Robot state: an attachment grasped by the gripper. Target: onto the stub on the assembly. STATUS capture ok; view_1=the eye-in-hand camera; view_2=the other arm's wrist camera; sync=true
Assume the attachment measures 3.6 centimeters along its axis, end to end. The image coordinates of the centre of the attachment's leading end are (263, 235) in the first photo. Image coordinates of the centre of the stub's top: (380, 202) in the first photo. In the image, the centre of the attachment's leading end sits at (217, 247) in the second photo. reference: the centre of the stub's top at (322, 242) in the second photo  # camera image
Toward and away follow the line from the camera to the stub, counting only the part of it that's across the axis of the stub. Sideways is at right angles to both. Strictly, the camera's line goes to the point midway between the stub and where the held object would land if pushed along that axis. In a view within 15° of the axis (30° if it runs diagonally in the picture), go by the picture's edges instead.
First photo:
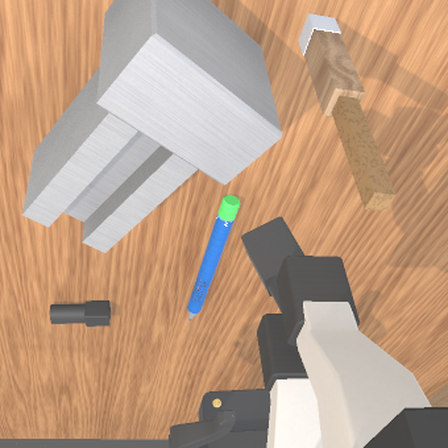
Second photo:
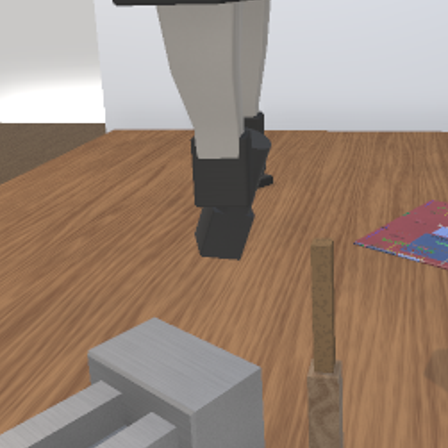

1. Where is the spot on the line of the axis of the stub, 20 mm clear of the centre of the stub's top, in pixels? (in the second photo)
(320, 179)

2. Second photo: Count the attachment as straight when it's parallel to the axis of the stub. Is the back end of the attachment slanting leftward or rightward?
It slants rightward.

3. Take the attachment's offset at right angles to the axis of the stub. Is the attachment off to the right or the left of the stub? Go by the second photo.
It's off to the left.

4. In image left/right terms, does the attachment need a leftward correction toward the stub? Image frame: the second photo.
No

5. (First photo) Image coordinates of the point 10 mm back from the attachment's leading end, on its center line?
(280, 264)

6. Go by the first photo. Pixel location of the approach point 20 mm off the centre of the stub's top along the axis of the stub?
(401, 260)

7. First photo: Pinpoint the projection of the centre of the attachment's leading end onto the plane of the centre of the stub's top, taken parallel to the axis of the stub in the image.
(262, 227)

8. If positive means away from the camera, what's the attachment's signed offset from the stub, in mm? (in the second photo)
-7 mm

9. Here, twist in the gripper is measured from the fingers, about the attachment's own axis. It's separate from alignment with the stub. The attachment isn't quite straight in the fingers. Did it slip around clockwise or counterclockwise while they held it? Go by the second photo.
It slipped around counterclockwise, 23.8 degrees.

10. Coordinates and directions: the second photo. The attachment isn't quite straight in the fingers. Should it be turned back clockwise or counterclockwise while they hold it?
It should be turned back clockwise, 23.8 degrees.

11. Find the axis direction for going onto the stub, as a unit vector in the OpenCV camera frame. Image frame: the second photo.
[0.02, 0.98, 0.21]

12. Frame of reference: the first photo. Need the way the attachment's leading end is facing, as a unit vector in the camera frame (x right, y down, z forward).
[-0.38, -0.81, 0.44]

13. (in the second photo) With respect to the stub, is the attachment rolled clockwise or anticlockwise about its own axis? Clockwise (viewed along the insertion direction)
anticlockwise

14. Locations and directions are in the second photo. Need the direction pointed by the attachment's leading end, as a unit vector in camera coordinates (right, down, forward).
[-0.31, 0.90, 0.30]

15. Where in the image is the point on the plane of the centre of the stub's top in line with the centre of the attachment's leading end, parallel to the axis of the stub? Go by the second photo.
(217, 256)

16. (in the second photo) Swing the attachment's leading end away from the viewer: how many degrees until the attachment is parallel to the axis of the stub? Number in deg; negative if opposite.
-8.2

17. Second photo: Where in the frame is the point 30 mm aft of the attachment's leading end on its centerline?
(245, 155)

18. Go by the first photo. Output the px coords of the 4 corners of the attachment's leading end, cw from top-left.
(240, 235), (281, 214), (285, 235), (247, 254)

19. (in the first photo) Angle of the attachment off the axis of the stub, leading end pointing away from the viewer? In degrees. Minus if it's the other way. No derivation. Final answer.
-13.8

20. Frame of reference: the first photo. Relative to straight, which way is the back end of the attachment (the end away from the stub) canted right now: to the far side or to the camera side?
Far side
